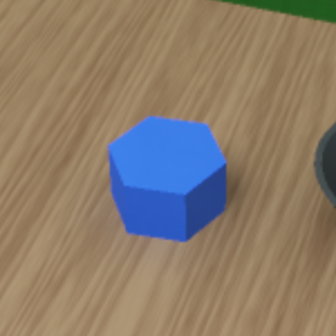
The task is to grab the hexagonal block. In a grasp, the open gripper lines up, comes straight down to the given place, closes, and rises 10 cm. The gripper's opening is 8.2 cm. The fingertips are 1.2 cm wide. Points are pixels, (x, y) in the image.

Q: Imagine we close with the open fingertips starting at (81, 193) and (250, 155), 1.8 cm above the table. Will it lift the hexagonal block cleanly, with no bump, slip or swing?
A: Yes.
